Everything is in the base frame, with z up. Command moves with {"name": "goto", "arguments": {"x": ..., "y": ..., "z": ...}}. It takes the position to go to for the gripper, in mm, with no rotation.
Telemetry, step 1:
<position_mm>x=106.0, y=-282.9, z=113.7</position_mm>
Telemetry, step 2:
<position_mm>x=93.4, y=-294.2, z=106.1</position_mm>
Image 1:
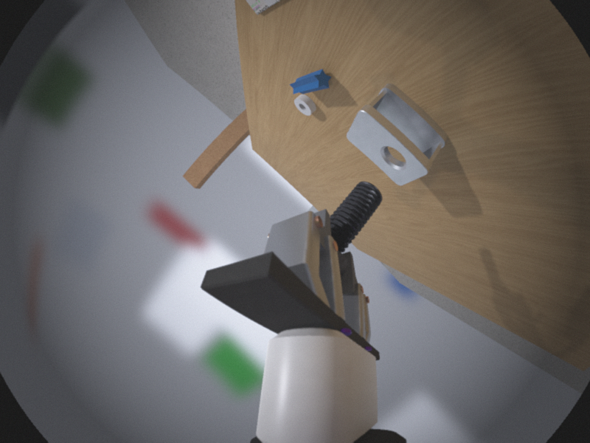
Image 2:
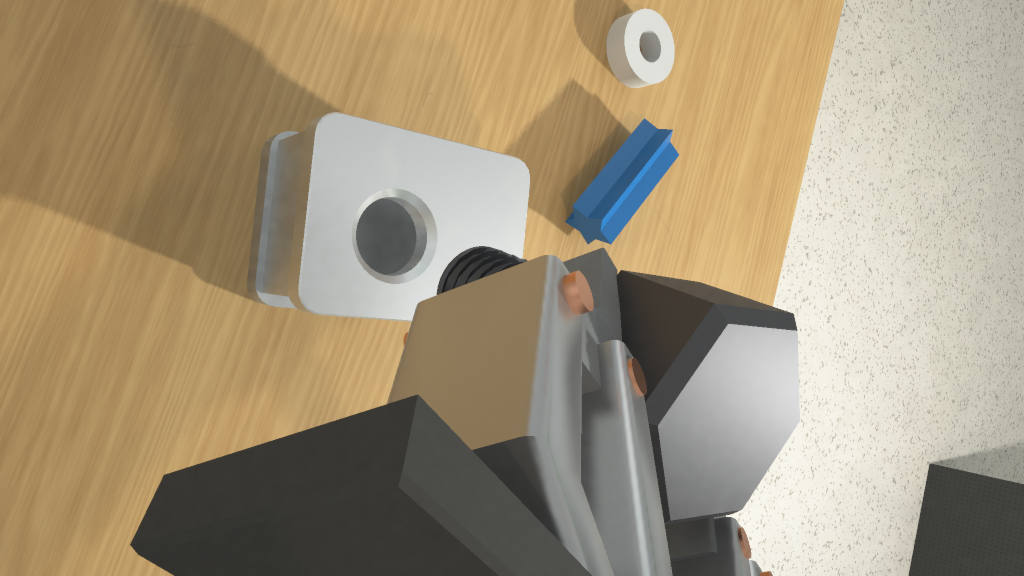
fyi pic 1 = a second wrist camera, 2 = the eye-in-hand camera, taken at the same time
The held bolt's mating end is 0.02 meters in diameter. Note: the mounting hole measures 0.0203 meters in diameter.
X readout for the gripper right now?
93.4
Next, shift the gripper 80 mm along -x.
{"name": "goto", "arguments": {"x": 13.4, "y": -294.2, "z": 106.1}}
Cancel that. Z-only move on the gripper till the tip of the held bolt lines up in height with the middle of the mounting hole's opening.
{"name": "goto", "arguments": {"x": 93.4, "y": -294.2, "z": 67.0}}
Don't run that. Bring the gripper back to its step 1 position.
{"name": "goto", "arguments": {"x": 106.0, "y": -282.9, "z": 113.7}}
